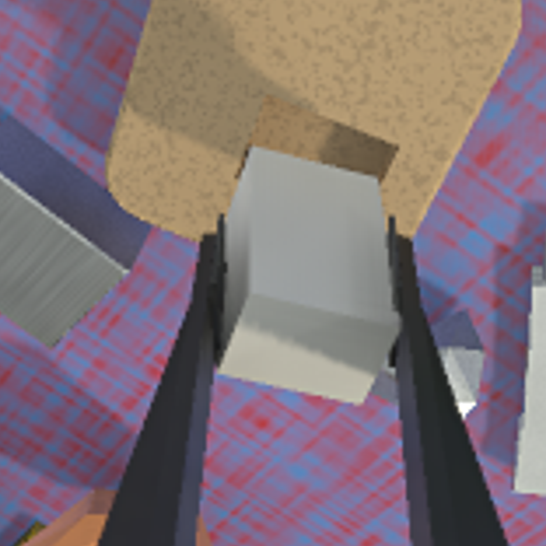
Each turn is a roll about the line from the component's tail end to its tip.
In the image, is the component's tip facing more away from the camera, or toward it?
away

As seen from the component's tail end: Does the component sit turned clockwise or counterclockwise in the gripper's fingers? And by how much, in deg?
18° clockwise

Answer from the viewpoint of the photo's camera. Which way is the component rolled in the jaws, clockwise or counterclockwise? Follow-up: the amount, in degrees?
18° clockwise

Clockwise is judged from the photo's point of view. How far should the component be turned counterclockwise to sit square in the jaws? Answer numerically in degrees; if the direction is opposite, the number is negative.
18
